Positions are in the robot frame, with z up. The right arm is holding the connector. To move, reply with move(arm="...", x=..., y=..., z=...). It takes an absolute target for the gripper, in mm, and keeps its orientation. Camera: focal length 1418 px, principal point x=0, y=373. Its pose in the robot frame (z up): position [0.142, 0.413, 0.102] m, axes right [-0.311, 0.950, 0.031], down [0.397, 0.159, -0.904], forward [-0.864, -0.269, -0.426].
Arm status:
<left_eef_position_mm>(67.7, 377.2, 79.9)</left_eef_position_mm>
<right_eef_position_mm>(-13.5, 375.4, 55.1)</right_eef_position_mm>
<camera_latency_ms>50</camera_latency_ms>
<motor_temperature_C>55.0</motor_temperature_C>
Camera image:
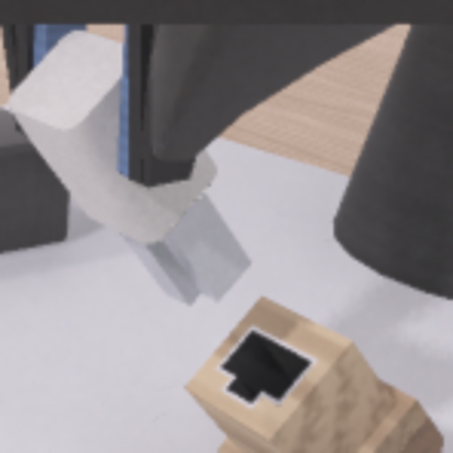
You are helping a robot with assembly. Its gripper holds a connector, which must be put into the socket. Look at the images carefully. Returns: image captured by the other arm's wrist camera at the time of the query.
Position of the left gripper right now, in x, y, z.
(67.7, 377.2, 79.9)
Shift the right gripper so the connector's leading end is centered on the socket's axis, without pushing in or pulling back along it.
move(arm="right", x=-11.0, y=375.8, z=53.6)
